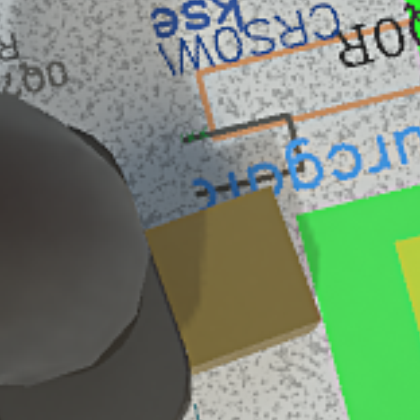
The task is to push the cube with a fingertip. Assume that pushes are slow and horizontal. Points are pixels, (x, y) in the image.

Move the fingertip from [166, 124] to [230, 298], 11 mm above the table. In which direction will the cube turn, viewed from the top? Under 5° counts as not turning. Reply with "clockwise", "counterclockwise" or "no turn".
no turn
